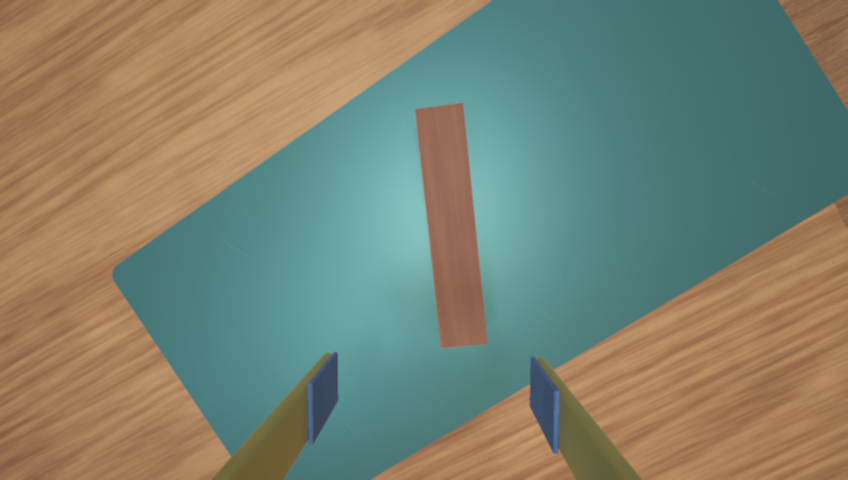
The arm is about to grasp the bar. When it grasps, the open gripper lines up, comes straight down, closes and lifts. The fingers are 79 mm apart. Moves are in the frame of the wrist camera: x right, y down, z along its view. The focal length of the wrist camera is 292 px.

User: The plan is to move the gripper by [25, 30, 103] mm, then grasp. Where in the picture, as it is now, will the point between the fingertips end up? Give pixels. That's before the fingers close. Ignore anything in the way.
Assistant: [460, 354]

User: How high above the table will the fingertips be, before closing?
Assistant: 19 mm

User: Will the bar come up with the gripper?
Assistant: No.
